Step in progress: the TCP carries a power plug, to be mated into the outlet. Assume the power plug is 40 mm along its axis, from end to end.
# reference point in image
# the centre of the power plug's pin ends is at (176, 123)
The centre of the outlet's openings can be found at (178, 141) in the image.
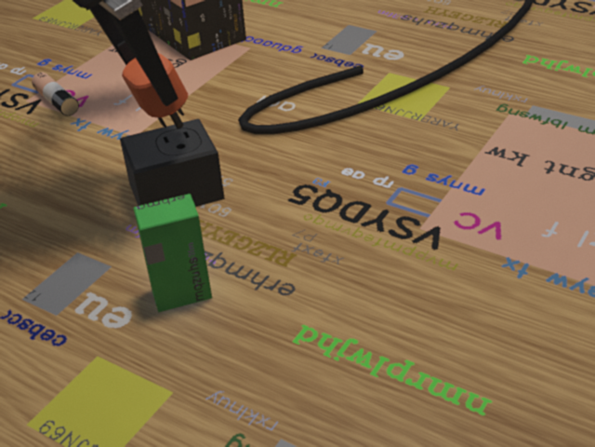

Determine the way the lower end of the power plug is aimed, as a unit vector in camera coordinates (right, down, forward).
[0.34, 0.69, 0.64]

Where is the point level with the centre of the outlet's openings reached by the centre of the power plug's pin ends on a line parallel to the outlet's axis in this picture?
(179, 140)

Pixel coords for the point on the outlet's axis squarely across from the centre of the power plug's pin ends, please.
(175, 124)

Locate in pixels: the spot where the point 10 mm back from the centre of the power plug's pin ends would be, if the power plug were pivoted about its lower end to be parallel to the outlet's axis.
(173, 108)

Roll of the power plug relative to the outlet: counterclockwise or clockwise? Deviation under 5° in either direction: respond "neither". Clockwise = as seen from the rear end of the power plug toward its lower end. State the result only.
counterclockwise

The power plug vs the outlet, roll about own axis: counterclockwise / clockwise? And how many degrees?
10° counterclockwise

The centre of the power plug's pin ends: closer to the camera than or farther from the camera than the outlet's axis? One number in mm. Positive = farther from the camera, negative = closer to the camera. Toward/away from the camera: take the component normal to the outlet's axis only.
1

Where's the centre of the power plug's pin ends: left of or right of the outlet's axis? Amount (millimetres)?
1 mm right

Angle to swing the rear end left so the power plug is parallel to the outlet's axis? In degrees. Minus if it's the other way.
-17

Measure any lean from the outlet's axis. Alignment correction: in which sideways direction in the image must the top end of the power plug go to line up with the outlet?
Right
